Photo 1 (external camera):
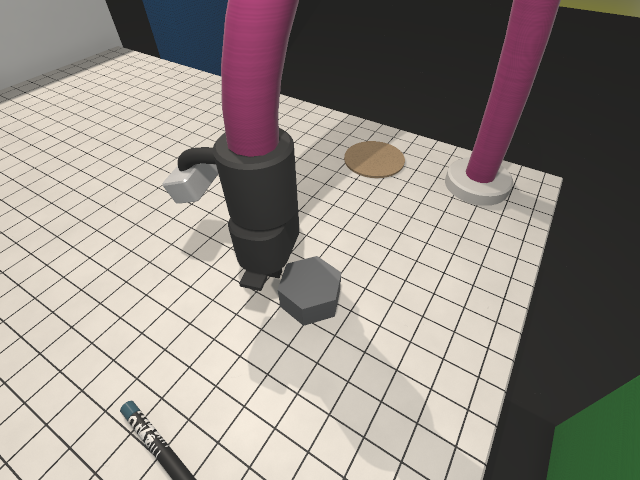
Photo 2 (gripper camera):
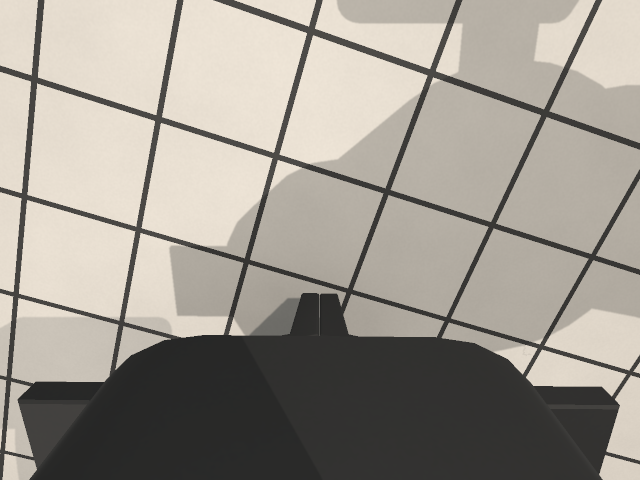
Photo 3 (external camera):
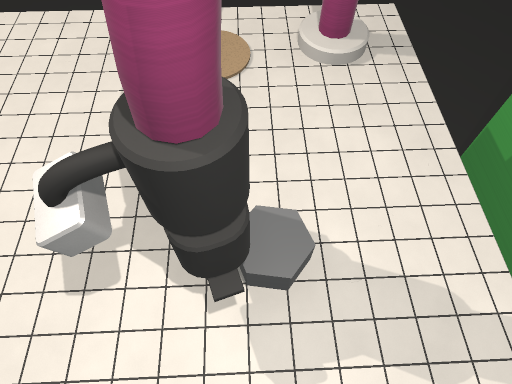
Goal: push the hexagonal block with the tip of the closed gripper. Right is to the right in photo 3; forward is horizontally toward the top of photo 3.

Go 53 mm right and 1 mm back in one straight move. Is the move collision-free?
No.
